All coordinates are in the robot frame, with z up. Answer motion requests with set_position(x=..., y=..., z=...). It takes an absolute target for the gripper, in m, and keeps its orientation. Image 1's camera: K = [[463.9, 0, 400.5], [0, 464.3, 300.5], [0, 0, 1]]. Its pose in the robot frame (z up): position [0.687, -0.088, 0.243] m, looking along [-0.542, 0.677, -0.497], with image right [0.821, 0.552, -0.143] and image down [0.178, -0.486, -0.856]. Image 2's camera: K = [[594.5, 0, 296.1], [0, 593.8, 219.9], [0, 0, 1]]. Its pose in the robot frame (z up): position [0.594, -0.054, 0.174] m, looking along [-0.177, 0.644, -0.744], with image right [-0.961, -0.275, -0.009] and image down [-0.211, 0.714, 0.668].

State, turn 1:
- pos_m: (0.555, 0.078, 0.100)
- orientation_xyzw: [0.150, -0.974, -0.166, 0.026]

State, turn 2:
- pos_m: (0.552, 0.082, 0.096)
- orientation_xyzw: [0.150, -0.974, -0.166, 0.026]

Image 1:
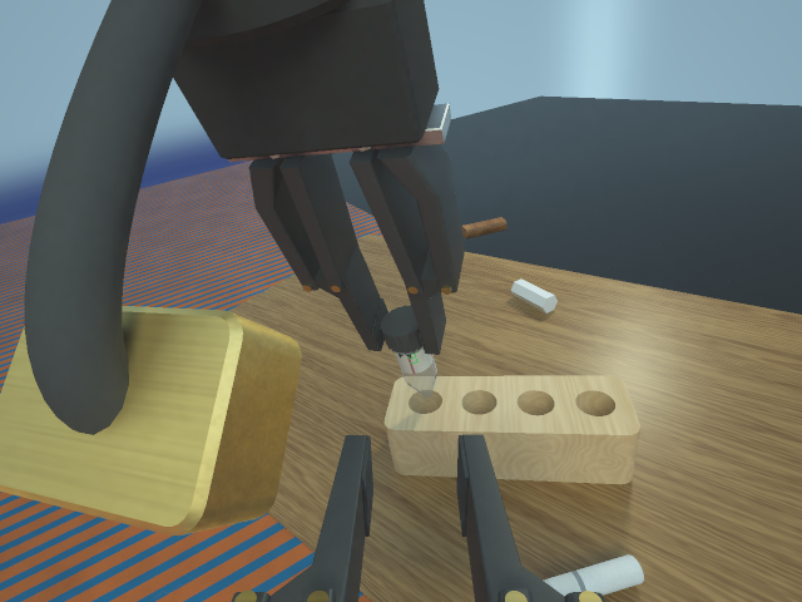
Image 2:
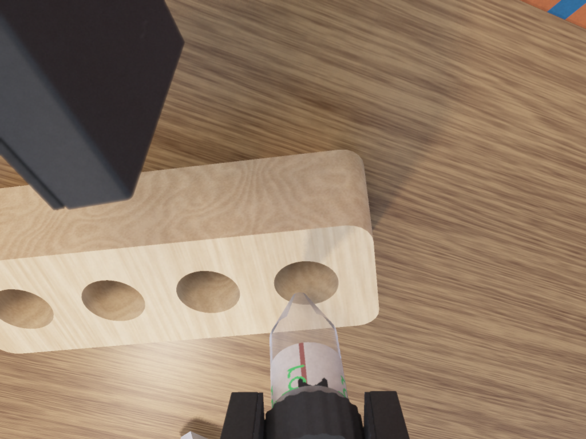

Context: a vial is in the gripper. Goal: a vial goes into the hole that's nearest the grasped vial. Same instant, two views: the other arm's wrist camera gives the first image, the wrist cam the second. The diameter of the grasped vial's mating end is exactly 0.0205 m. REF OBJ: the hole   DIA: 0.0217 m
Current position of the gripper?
(0.552, 0.082, 0.096)

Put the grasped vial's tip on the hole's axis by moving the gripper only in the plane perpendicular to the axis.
set_position(x=0.550, y=0.081, z=0.096)

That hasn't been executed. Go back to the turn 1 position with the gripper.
set_position(x=0.555, y=0.078, z=0.100)
